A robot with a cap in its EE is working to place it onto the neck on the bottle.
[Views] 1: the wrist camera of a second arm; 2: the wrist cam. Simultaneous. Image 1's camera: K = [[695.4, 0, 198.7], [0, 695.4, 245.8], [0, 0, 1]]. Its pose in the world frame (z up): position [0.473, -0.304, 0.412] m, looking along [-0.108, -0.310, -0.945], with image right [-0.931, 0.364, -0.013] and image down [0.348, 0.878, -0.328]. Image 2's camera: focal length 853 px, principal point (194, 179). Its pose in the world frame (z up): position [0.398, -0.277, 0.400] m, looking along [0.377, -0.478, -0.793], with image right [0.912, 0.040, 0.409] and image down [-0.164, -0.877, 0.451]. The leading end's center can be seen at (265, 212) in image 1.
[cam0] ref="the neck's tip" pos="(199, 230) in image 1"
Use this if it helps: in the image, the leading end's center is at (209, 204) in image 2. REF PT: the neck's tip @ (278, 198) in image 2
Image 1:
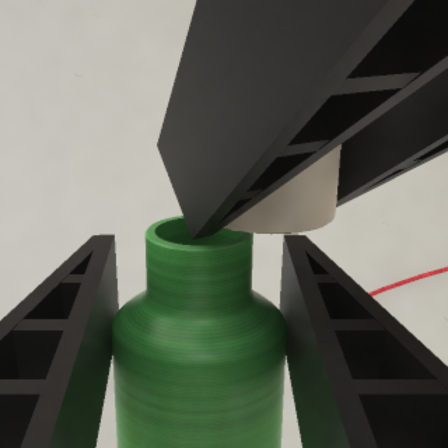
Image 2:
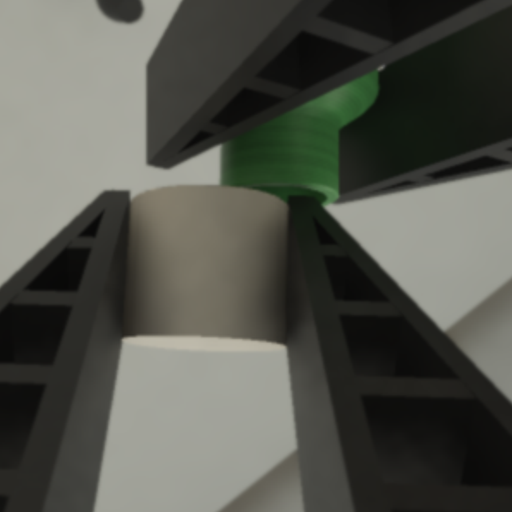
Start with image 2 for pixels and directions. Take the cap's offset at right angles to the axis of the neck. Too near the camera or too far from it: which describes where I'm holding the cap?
Too near the camera.
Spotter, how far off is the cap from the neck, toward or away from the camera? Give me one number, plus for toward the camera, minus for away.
+5.1 mm
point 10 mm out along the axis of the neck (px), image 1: (199, 173)
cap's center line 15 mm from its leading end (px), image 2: (205, 304)
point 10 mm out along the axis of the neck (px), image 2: (277, 261)
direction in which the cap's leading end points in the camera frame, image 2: [0.04, -0.96, 0.27]
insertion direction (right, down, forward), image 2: [0.03, -0.96, 0.27]
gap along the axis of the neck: 2.5 mm
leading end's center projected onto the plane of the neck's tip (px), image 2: (209, 188)
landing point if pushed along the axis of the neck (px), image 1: (265, 226)
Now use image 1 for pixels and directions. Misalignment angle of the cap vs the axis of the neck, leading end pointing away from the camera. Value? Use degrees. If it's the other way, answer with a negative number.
0
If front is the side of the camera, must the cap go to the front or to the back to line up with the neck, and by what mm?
To the front, 2.6 mm.
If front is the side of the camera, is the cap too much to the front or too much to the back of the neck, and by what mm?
Too much to the back, 2.6 mm.
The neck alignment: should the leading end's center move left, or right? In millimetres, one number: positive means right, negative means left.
-11.4
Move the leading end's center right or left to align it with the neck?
left
